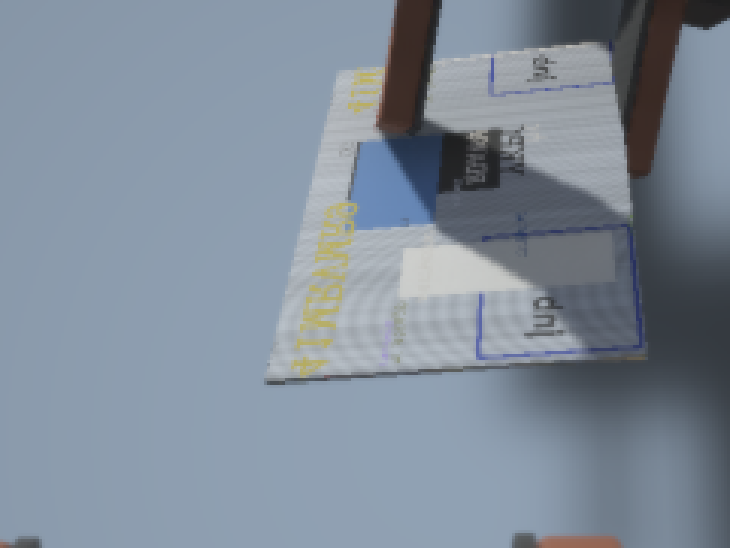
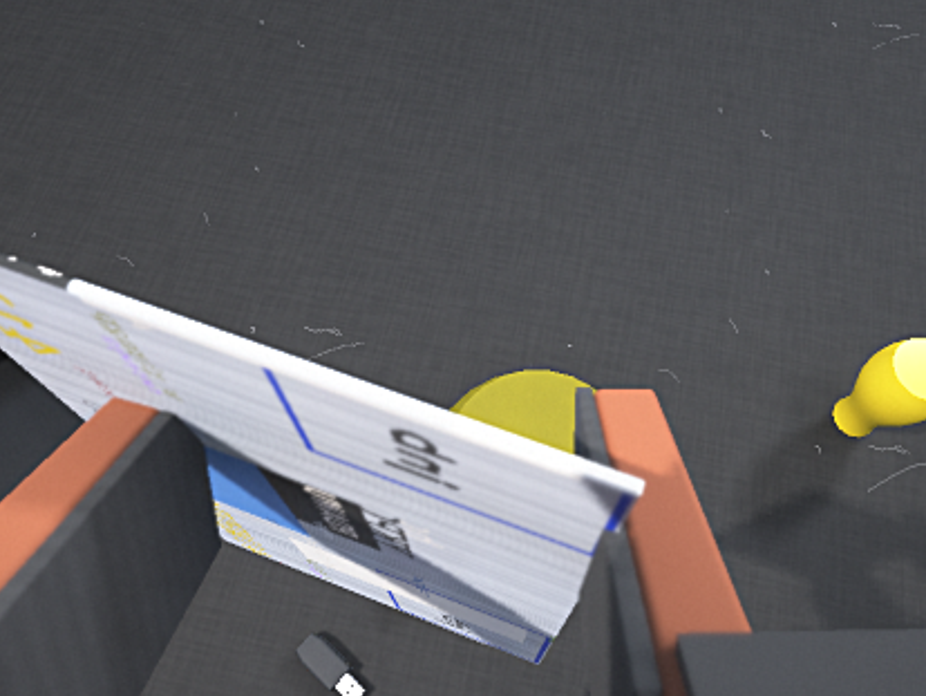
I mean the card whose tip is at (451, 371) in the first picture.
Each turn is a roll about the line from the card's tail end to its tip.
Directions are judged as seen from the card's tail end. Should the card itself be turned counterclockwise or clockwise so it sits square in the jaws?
Counterclockwise
